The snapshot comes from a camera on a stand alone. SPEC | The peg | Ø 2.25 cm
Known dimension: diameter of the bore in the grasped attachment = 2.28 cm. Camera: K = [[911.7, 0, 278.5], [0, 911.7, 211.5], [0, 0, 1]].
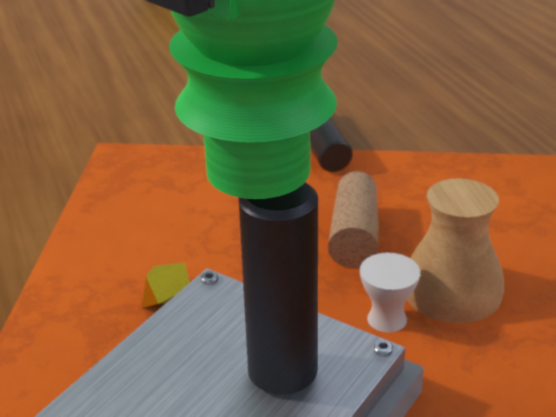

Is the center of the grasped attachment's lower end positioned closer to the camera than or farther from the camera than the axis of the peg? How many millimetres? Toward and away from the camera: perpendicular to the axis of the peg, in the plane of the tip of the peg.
5 mm farther
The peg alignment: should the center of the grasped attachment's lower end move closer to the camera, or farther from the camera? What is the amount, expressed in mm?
5 mm closer
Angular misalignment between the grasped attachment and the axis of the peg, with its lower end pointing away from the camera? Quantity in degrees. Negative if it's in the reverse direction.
0
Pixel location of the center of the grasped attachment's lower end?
x=258, y=171
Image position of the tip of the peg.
x=278, y=192
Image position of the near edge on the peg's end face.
x=279, y=210
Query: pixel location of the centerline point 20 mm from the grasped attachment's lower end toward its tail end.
x=256, y=108
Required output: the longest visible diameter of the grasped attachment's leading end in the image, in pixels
103
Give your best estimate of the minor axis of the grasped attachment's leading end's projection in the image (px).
54
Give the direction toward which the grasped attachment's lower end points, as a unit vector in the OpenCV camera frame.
[0.02, 0.83, 0.56]
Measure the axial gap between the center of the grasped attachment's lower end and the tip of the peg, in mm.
4
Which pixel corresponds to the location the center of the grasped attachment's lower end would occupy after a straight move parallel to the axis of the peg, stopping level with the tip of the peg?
x=259, y=183
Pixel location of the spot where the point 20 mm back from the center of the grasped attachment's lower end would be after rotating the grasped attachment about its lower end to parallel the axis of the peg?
x=256, y=108
